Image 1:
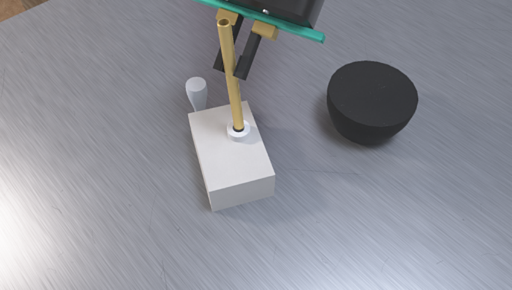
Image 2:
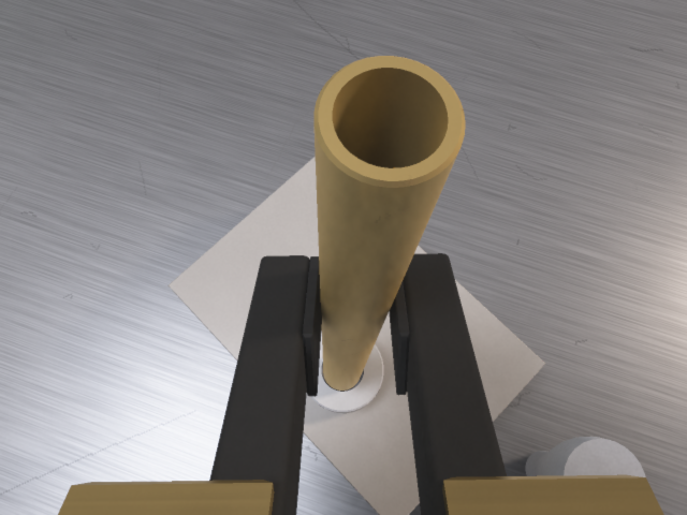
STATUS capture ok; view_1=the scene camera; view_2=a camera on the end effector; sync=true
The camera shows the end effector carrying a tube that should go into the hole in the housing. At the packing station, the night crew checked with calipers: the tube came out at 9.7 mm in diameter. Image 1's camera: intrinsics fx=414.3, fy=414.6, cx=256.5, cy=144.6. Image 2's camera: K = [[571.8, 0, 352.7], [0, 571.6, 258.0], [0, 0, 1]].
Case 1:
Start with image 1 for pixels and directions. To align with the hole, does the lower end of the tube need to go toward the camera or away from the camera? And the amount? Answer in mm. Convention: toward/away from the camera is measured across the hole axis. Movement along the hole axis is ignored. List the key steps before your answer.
Bottom at (239, 125), hole at (238, 127)
Gap along the axis ≈ 2.7 mm
Pushed straight in, it lands at (239, 127)
Its miss has a component of 0.5 px away from the camera
Scale that way ≈ 0.84 px/mm
Offset = 0.5 / 0.84 = 0.6 mm
So: Toward, 0.6 mm
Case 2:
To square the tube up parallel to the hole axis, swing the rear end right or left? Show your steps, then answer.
Bottom at (239, 125)
50 mm back along its center line: (233, 88)
If it were straight, that would be at (237, 88)
The difference has a component of 3.6 px left
At about 1.2 px/mm, that's 3.6 / 1.2 = 3.0 mm
Its rear end leans asin(3.0 / 50) = 3° that way, so its bottom points right
So: Right
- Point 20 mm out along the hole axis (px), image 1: (237, 114)
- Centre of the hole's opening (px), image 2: (342, 369)
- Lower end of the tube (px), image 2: (342, 371)
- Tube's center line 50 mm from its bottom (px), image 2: (349, 332)
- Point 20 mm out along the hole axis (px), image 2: (340, 360)
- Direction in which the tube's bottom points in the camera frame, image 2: [-0.04, 0.32, 0.95]
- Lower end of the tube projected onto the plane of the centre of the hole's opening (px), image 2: (342, 372)
